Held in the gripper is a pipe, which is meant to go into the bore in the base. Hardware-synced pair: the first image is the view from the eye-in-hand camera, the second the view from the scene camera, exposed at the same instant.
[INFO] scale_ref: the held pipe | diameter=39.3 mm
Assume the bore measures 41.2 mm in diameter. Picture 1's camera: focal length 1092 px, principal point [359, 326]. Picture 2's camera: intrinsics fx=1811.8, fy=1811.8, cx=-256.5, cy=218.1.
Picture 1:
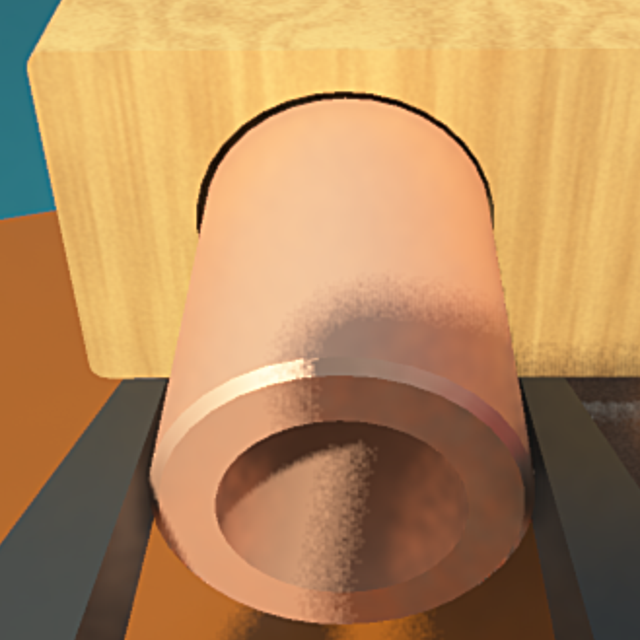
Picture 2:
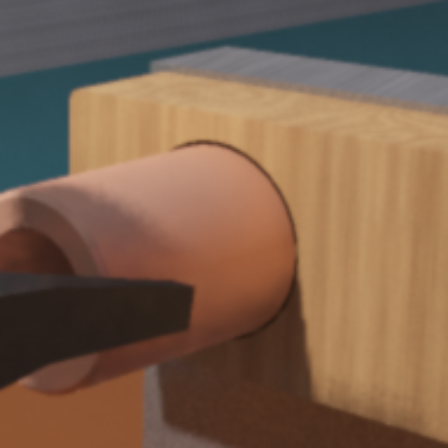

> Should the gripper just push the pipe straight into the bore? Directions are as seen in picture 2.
Yes. It's lined up and straight, so slide it straight in.
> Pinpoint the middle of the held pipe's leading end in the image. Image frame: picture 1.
[347, 228]
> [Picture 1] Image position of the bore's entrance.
[345, 227]
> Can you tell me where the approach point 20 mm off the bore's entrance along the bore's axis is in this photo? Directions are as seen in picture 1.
[343, 316]
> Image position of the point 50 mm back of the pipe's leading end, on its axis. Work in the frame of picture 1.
[342, 497]
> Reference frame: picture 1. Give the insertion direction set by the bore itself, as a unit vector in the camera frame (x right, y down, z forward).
[0.00, -0.62, 0.78]
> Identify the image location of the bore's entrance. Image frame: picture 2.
[213, 240]
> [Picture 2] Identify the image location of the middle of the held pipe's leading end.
[214, 240]
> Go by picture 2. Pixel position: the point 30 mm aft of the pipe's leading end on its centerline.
[112, 270]
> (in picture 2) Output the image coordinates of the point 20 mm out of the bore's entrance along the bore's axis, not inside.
[146, 259]
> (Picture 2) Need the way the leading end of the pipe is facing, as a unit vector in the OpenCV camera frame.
[0.80, -0.18, 0.57]
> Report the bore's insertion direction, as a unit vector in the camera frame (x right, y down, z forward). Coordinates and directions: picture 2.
[0.80, -0.18, 0.57]
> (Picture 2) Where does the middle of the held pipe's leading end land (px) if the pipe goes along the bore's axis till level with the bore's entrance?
[214, 240]
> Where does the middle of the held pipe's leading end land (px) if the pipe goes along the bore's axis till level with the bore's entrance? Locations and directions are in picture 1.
[347, 227]
